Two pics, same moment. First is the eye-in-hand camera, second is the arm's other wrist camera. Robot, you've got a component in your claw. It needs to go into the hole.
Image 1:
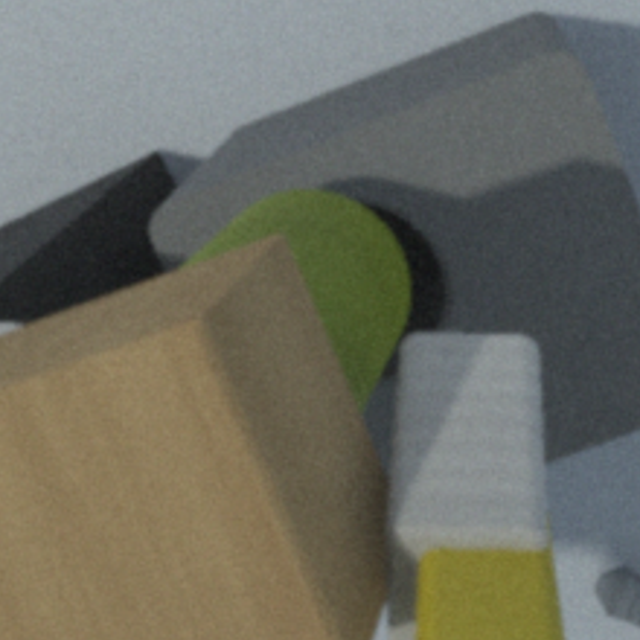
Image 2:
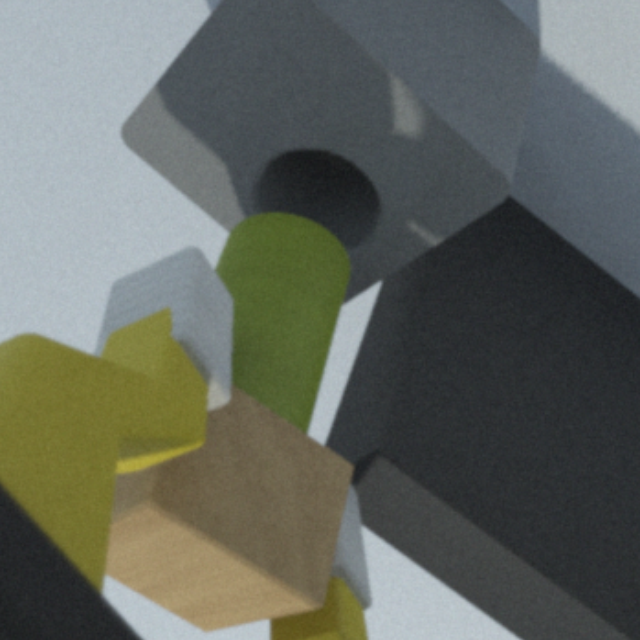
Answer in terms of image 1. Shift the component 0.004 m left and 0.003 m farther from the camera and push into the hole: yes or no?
No. That move goes the wrong way. Swing the component's rear end 5.9 degrees right and 2.8 degrees closer to the camera, pivoting on its leading end. Move the component 0.004 m right and 0.003 m farther from the camera. Then push it straight in.
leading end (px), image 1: (310, 287)
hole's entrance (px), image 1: (349, 296)
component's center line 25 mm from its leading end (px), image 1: (239, 380)
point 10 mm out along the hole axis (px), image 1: (340, 326)
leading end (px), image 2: (286, 260)
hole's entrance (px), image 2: (315, 206)
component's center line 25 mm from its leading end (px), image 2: (245, 383)
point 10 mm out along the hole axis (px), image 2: (298, 242)
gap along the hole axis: 0.009 m
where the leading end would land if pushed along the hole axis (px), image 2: (303, 226)
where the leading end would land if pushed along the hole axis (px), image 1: (321, 261)
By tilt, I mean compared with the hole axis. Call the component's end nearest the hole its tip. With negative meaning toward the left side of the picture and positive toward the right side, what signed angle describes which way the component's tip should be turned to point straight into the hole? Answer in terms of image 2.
+5.3°
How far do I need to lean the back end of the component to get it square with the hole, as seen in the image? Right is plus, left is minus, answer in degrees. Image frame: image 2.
-5.3°
